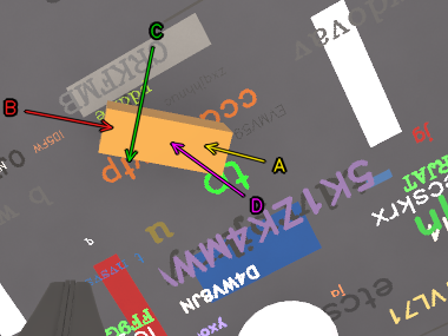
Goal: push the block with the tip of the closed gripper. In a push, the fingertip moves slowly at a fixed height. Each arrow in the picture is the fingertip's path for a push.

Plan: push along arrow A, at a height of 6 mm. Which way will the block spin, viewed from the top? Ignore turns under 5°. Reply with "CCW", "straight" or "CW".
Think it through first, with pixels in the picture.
The push goes from (264, 161) to (206, 146).
In the picture, it goes mostly left.
The center of mass is at (163, 137).
The push's line passes through the center of mass.
Pushing left, through the center of mass, slides it with almost no turn.
Answer: straight
